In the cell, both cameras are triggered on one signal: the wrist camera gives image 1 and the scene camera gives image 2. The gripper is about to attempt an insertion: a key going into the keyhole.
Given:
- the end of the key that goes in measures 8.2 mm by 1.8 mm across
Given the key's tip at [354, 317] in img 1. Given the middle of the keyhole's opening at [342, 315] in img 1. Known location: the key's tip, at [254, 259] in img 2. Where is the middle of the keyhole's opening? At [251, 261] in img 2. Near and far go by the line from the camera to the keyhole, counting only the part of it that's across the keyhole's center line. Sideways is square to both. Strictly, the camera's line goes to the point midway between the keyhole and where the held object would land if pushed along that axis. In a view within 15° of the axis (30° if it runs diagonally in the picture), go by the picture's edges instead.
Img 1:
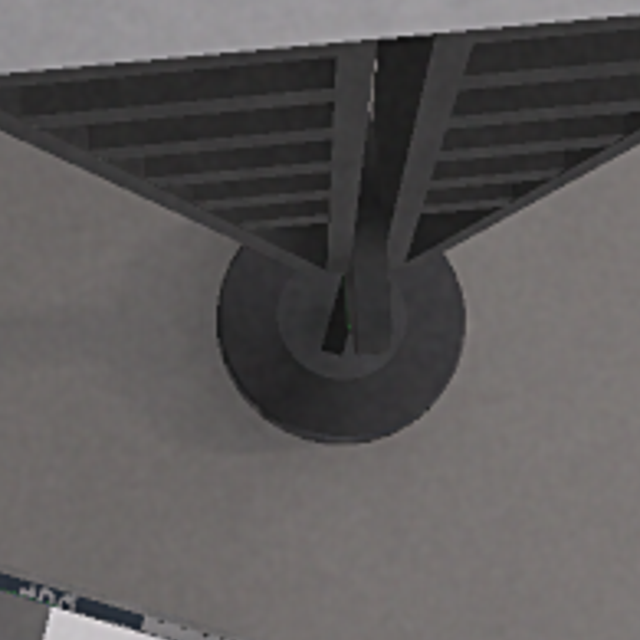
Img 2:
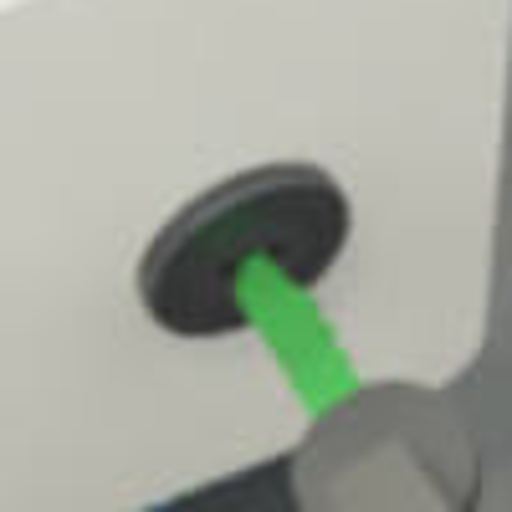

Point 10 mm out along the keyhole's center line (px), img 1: [350, 292]
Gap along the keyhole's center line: 0.09 cm
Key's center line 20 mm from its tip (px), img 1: [358, 269]
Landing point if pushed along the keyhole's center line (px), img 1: [353, 319]
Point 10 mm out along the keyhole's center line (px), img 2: [288, 323]
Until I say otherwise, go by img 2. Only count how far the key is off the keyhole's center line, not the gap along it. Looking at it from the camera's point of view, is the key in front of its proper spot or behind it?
front
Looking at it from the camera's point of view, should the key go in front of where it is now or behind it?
behind
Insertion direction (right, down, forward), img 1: [-0.03, 0.27, 0.96]
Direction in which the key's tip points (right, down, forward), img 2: [-0.46, -0.67, 0.58]
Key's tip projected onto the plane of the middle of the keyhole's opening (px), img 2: [251, 254]
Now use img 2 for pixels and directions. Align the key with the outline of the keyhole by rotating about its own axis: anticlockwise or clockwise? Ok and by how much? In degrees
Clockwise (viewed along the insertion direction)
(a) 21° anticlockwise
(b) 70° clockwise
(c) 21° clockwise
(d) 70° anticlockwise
c
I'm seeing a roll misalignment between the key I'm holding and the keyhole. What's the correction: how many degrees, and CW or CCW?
21° CW
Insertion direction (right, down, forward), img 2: [-0.43, -0.63, 0.64]
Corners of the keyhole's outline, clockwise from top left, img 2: [218, 267], [284, 242], [283, 254], [217, 280]
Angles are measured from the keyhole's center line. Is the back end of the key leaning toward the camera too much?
No
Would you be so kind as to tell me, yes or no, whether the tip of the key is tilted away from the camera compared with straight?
No
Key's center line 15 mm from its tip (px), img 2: [315, 357]
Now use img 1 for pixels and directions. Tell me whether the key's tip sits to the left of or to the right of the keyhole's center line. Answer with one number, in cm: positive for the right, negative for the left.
0.13
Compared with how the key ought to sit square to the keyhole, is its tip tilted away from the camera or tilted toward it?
Away from the camera
